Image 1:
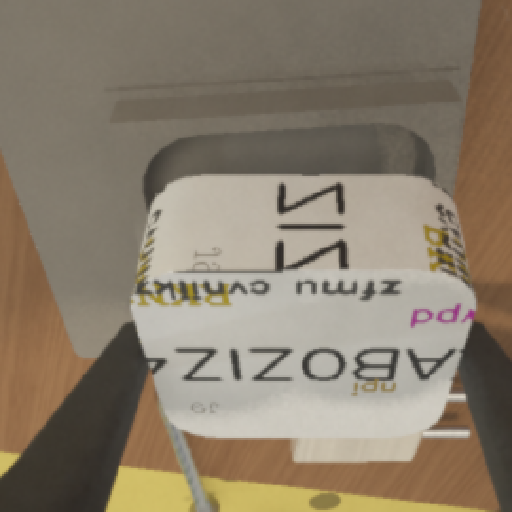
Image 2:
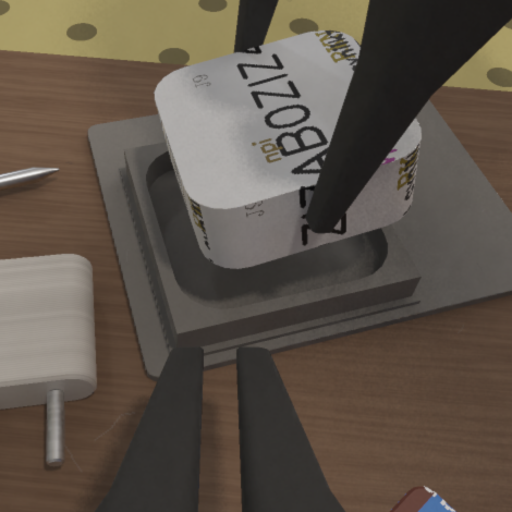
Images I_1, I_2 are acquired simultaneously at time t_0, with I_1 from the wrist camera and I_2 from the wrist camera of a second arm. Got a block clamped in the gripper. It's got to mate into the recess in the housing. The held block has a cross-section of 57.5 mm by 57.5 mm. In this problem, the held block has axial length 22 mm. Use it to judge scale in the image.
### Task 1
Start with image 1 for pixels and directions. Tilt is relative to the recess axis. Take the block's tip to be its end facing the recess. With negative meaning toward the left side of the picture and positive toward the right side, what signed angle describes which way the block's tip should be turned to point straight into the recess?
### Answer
-5°

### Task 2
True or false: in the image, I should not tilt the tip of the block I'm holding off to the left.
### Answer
False

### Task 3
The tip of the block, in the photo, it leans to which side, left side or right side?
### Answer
right

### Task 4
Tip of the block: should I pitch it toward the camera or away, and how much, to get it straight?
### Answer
Away, 9°

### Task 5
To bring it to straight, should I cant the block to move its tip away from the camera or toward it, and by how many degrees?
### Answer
Tip away from the camera, 9°

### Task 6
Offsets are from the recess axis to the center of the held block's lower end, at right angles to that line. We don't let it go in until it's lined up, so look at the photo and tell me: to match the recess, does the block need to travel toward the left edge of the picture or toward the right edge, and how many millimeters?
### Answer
Toward the left edge, 1.2 mm

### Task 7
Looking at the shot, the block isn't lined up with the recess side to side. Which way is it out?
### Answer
Right

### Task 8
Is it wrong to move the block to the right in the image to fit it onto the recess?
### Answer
Yes

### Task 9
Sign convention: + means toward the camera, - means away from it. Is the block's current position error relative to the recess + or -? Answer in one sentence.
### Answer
The error is +.
